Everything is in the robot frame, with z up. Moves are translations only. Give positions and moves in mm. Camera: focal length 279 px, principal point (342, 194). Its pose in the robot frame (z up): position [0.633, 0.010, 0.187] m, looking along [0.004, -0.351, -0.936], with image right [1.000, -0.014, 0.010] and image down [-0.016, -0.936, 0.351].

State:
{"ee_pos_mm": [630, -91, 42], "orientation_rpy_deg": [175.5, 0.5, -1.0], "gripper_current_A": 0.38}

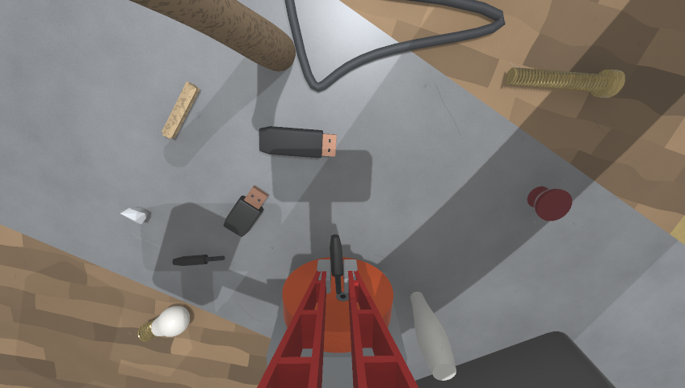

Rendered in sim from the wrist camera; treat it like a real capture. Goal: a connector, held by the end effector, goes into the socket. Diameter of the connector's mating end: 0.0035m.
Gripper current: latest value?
0.38 A

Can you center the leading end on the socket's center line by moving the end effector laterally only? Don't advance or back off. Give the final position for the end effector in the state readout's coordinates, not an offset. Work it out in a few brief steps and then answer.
Now at [630, -91, 42]
Move by [3, 0, -1]
x: 630 + 3 = 633
y: -91 + 0 = -91
z: 42 - 1 = 41
Answer: [633, -91, 41]
